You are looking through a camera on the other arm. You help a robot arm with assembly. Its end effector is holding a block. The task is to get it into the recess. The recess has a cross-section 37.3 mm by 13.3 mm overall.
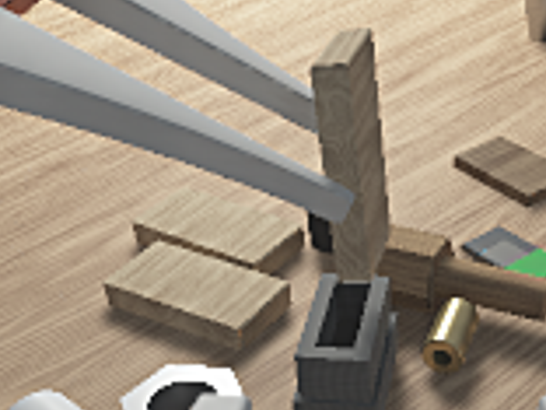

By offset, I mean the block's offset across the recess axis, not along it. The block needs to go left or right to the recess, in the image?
Left

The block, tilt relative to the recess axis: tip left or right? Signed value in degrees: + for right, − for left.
3

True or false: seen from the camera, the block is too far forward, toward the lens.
False

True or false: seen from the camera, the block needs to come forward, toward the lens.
True

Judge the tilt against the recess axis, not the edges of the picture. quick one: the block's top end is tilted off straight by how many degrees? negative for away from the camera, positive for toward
-6°
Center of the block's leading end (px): (365, 258)
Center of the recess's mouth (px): (344, 314)
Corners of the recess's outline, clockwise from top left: (334, 282), (371, 284), (354, 349), (314, 346)
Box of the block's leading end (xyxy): [340, 235, 388, 282]
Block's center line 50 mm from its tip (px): (349, 110)
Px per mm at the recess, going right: 2.9
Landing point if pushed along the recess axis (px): (367, 301)
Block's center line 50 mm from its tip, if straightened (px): (358, 116)
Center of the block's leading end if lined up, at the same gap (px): (341, 270)
